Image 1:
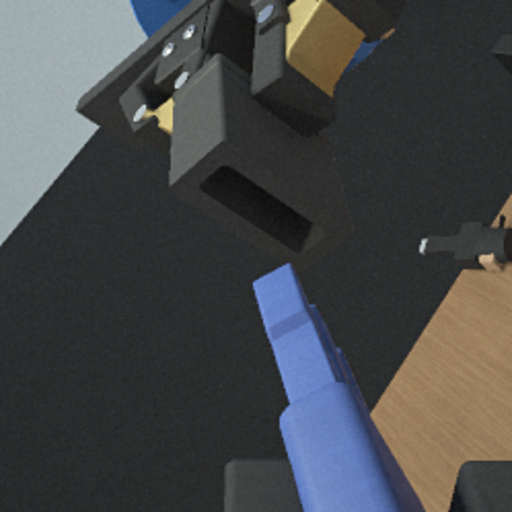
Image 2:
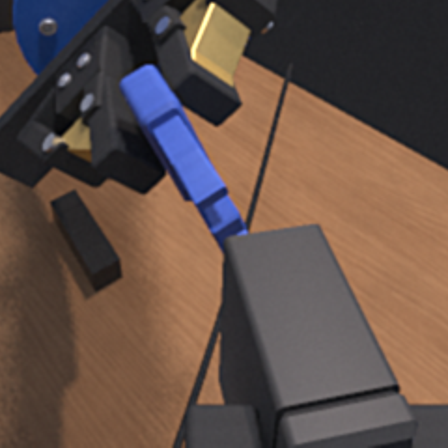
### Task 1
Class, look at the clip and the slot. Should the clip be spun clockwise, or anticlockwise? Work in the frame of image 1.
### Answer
anticlockwise

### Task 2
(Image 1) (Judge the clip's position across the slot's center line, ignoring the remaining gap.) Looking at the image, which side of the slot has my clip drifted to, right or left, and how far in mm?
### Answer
Right, 3.3 mm

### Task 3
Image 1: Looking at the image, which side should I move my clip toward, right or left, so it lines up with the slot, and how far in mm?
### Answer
Left, 3.3 mm

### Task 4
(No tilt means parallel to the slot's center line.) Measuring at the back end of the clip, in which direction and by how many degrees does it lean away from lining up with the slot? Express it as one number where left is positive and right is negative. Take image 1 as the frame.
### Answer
-9°

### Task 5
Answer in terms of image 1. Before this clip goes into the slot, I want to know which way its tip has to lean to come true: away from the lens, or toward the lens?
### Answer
Toward the lens

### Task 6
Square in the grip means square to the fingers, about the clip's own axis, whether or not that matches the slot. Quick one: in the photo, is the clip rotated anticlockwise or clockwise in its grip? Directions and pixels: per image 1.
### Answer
It's rotated anticlockwise in its grip.

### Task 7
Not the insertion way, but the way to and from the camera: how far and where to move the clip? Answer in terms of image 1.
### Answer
3.3 mm closer to the camera

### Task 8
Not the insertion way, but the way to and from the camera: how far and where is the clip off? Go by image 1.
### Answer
3.3 mm too far from the camera
